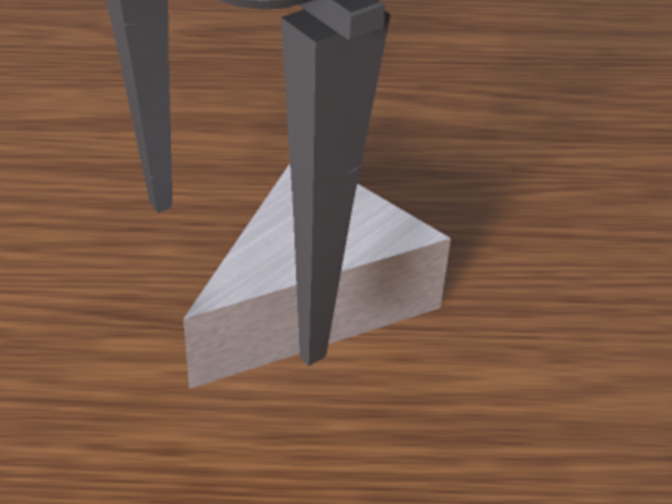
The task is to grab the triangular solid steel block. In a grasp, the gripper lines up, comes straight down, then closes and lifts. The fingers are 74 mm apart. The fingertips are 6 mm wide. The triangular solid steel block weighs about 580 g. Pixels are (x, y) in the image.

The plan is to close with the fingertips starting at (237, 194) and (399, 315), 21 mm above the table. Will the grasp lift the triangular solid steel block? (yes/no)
yes
